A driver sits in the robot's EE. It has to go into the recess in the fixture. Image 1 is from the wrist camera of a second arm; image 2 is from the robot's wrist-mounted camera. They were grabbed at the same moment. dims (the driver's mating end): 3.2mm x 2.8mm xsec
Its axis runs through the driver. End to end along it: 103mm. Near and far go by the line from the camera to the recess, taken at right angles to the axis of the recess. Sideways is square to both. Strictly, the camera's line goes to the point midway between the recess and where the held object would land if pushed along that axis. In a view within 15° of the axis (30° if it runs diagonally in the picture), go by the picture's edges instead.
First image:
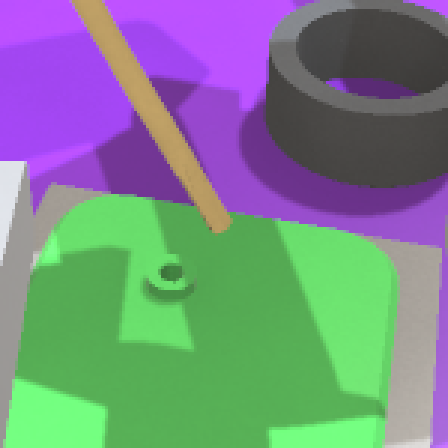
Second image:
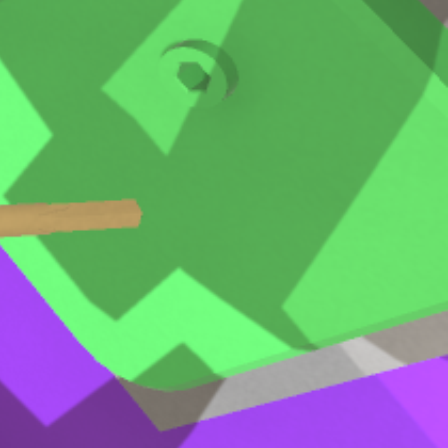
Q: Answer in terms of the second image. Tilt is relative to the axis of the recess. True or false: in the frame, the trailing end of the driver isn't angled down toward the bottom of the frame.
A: True

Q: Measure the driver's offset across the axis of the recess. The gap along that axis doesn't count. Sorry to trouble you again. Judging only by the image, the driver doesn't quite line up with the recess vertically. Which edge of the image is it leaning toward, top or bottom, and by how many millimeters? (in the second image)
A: Bottom, 7.2 mm

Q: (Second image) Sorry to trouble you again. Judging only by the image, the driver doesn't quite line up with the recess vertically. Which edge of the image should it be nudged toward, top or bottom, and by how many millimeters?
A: Top, 7.2 mm

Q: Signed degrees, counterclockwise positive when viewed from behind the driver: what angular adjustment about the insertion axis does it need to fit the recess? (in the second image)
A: -13

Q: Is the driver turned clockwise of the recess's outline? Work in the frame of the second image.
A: No.

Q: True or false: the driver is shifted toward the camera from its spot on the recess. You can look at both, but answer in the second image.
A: False

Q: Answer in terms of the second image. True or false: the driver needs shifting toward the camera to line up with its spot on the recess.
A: True
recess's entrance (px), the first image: [171, 271]
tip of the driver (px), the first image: [221, 226]
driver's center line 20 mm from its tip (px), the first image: [150, 108]
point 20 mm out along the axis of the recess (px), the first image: [172, 160]
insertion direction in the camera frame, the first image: [-0.02, 0.84, 0.54]
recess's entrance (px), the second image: [192, 77]
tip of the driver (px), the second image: [132, 213]
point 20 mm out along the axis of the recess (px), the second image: [72, 164]
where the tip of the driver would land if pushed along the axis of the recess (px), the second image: [213, 151]
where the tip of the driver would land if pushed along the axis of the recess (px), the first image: [218, 303]

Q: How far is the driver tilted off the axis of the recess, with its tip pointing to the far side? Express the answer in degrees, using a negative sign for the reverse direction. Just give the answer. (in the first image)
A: -4
